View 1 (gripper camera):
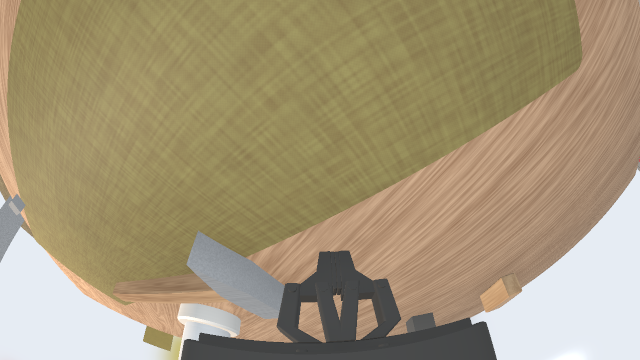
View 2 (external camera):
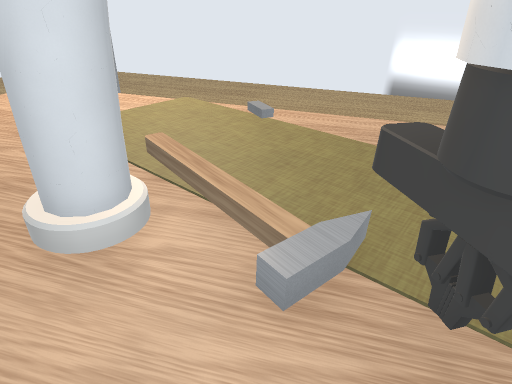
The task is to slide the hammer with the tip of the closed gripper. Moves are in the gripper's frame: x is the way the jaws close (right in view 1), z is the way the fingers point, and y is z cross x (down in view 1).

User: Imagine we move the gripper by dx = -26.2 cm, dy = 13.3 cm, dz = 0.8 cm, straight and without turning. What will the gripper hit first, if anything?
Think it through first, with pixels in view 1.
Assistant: Path of the gripper's tip: (334, 255) to (130, 288)
Height above the table: 1.3 cm to 0.5 cm
After 4.3 cm, a finger hits the hammer at (242, 291).
Answer: The hammer

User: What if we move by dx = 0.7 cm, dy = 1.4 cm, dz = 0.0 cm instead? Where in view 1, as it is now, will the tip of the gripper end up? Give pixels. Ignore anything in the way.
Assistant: (344, 267)

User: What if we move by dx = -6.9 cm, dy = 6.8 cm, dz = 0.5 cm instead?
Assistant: (247, 291)
